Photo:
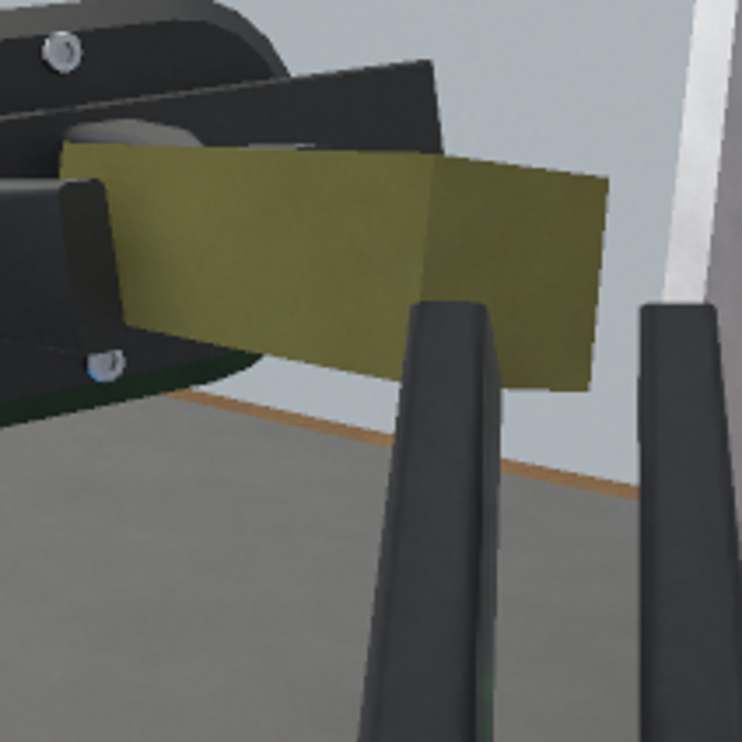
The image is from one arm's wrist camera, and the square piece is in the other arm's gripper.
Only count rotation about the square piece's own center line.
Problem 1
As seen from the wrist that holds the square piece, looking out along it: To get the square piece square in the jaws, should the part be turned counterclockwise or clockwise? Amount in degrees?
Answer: Clockwise, 14°
